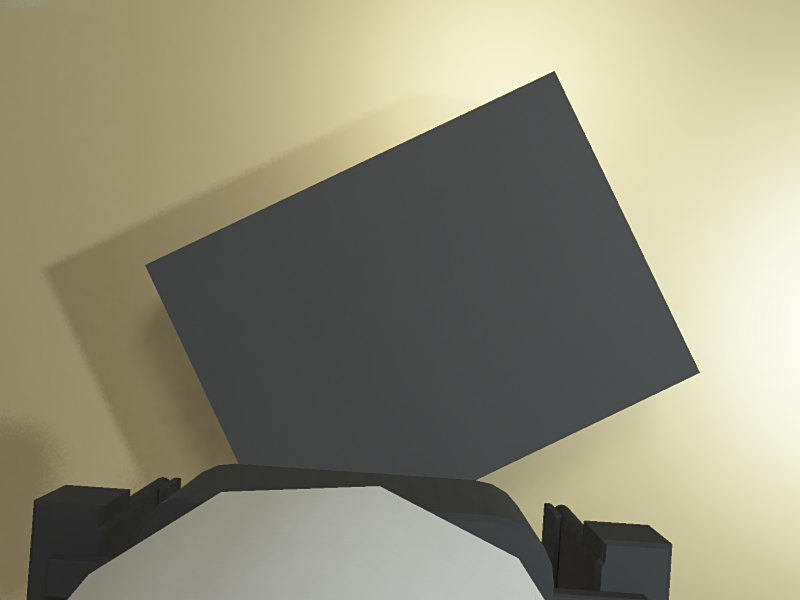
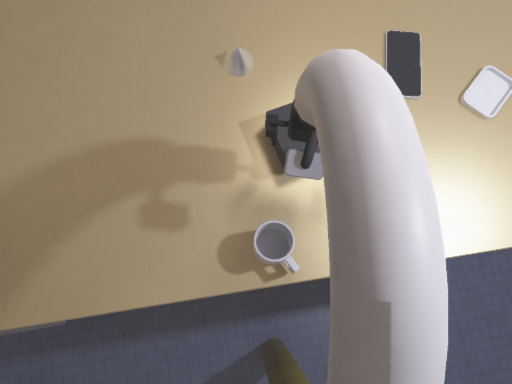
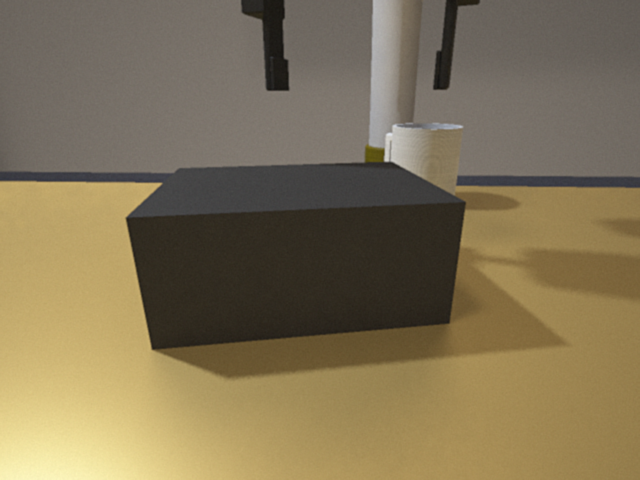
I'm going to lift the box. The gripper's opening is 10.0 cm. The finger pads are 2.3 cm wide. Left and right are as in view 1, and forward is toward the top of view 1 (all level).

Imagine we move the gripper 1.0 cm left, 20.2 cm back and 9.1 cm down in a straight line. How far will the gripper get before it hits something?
About 13.7 cm
